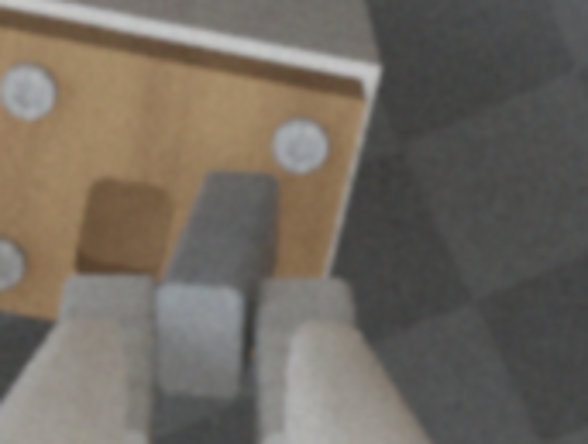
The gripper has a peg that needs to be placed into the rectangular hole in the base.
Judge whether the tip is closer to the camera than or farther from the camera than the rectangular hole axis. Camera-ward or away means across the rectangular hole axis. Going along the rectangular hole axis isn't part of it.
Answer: Closer
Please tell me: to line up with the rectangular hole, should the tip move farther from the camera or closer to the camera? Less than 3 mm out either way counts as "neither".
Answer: Farther
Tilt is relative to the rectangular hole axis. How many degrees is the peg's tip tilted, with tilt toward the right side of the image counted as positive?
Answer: 8°
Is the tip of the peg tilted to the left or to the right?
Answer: The tip is tilted to the right.
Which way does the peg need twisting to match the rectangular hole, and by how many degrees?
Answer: Clockwise, 11°
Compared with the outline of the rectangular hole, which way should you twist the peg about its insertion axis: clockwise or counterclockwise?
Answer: Twist it clockwise.
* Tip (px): (241, 220)
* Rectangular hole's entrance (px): (123, 234)
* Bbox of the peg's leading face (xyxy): [202, 167, 281, 272]
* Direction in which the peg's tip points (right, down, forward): [0.14, -0.42, 0.90]
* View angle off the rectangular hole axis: 23°
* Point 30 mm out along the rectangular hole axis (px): (107, 365)
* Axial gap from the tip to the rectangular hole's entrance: 10 mm
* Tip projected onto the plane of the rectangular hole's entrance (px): (240, 183)
